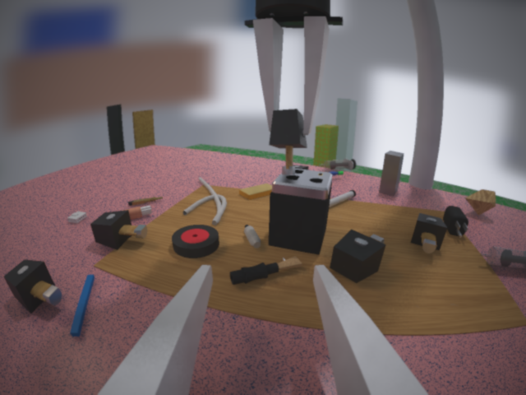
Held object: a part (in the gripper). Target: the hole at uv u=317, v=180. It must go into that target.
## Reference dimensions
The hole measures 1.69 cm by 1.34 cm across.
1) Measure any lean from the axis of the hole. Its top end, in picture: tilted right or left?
left
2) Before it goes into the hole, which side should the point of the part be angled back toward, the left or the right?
It should be angled back toward the left.
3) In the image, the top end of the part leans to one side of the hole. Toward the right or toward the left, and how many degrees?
Toward the left, 4°
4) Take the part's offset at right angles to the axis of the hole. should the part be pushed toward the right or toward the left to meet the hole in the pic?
toward the right
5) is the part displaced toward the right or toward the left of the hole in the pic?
toward the left
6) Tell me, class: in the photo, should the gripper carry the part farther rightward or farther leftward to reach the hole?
It should carry it farther rightward.
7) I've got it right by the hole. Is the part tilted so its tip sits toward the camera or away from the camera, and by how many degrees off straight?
Tip toward the camera, 15°
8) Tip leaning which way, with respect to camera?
Toward the camera.
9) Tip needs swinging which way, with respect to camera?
Away from the camera.
